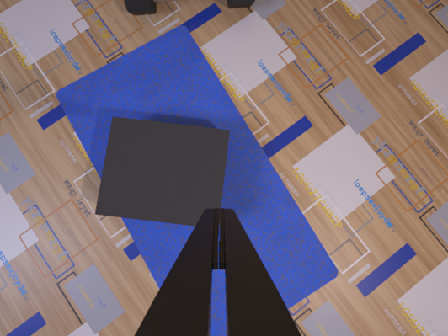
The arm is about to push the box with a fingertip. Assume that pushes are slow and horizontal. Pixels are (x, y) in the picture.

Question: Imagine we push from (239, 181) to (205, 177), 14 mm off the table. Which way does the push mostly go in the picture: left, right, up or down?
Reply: left

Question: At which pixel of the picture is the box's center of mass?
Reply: (168, 173)

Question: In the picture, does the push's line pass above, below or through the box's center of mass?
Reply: Through it

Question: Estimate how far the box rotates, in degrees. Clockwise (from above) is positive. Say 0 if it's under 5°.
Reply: 0
